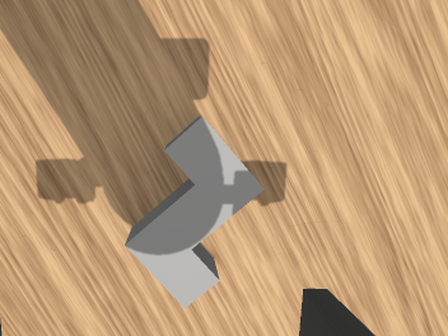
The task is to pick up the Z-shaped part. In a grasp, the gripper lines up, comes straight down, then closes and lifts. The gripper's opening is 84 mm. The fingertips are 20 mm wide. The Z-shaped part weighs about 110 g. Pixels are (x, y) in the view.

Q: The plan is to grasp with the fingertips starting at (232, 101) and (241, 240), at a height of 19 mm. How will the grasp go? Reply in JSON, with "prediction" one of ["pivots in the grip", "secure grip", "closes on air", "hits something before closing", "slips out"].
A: {"prediction": "slips out"}
